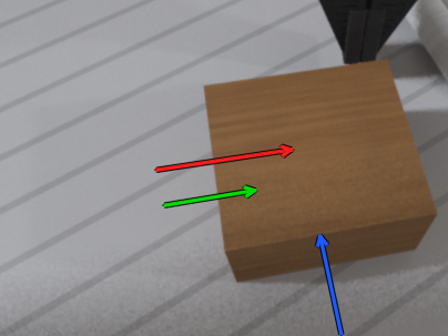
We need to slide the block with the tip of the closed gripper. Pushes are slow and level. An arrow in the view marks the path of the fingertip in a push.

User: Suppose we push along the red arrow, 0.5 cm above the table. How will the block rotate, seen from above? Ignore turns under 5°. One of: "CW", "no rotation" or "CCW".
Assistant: CW
